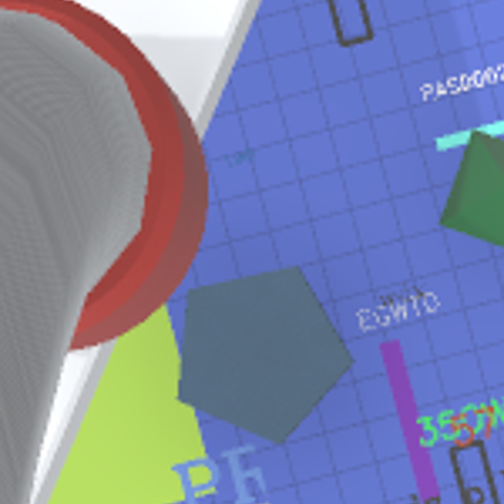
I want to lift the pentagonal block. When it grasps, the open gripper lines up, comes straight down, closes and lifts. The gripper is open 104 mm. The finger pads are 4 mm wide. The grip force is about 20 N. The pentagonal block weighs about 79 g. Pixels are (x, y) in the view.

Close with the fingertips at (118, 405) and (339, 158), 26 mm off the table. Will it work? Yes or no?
No
